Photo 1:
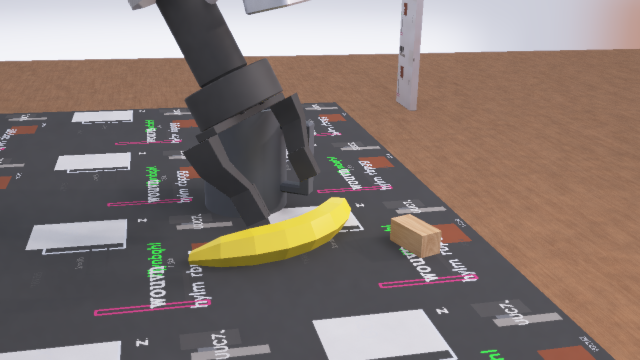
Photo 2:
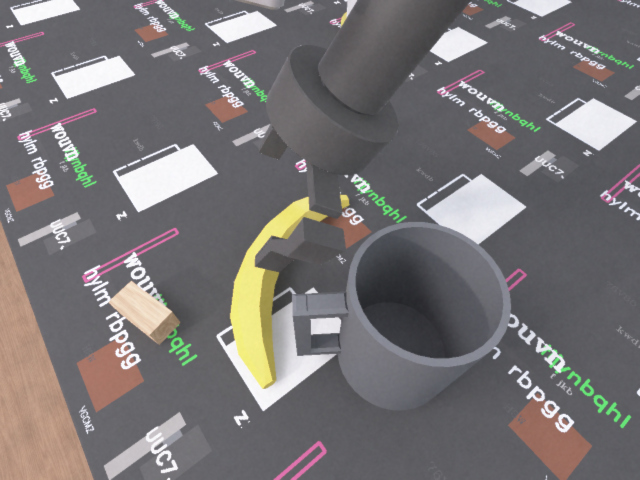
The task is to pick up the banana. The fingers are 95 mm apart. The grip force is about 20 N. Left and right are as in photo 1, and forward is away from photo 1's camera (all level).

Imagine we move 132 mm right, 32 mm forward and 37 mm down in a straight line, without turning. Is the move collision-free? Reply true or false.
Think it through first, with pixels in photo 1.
Path of the gripper's tip: (286, 197) to (445, 228)
Height above the table: 52 mm to 14 mm
Nothing is in the way.
Answer: true
